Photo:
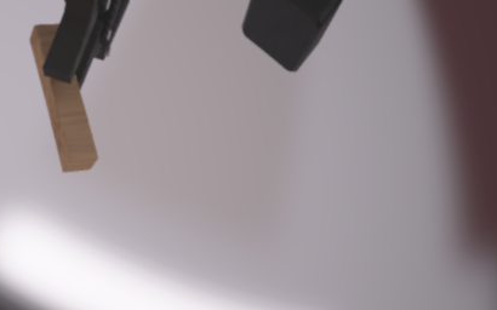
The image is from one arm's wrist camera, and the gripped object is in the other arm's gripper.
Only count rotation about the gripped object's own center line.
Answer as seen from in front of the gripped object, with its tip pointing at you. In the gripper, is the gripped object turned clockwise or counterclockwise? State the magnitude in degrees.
20° clockwise

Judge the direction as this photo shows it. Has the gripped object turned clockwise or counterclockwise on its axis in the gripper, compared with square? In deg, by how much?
20° clockwise

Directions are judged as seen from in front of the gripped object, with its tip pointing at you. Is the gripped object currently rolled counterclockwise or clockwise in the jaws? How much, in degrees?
20° clockwise

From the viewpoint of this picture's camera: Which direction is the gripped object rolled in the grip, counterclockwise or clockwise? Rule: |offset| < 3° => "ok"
Clockwise
